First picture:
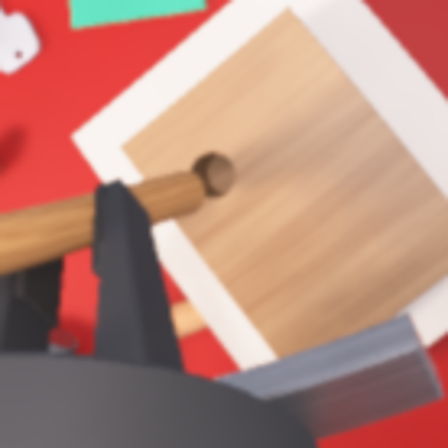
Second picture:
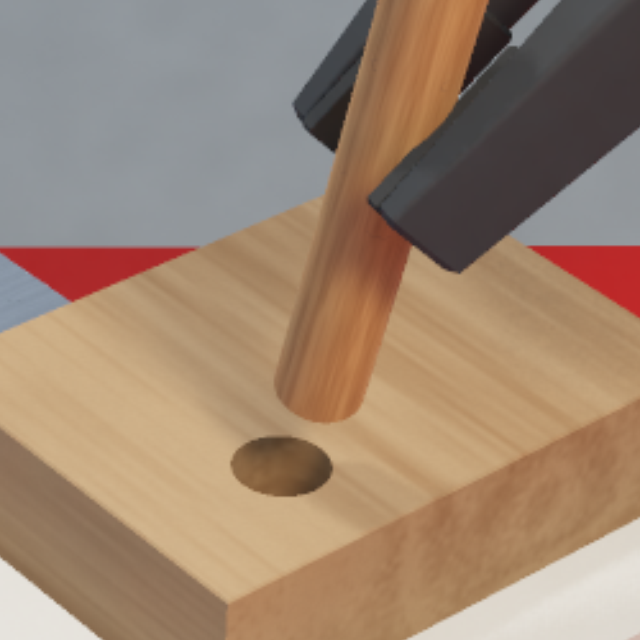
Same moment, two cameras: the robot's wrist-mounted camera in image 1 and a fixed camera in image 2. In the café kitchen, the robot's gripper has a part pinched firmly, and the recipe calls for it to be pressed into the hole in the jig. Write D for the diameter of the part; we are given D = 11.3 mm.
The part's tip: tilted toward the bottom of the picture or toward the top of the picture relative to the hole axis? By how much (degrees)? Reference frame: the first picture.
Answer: Up, 6.4 degrees

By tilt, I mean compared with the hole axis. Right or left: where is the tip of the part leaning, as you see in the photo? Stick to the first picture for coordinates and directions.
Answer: right

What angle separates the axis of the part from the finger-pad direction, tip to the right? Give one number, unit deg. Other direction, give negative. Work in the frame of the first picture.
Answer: 17.9

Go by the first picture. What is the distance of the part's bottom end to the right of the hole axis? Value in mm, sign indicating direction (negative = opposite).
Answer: -2.8

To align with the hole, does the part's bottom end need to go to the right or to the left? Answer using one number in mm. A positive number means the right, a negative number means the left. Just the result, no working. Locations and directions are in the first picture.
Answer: 2.8

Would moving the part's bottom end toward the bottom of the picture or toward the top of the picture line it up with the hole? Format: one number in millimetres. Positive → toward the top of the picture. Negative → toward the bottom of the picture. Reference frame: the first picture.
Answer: 3.6

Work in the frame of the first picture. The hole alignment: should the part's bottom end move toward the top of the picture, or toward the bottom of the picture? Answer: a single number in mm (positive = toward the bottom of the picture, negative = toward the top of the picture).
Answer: -3.6
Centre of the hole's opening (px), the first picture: [212, 175]
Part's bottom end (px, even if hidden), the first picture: [189, 191]
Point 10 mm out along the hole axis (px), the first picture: [203, 176]
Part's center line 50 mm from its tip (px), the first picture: [54, 230]
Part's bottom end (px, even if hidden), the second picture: [317, 394]
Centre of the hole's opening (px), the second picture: [281, 466]
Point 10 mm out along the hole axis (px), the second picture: [285, 400]
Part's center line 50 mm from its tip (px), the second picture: [398, 119]
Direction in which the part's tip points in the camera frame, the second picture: [-0.16, 0.58, 0.80]
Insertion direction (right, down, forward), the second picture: [-0.04, 0.79, 0.61]
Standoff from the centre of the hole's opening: 13.0 mm
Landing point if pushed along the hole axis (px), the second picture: [311, 479]
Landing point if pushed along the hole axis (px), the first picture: [202, 188]

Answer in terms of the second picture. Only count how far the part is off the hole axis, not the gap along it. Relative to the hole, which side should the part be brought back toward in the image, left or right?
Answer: Left

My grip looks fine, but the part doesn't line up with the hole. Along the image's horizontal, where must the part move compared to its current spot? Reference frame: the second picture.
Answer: To the left of it.

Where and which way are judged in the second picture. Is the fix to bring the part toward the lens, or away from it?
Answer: Away from the lens, 2.5 mm.

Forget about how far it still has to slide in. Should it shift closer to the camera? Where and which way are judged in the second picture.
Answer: No
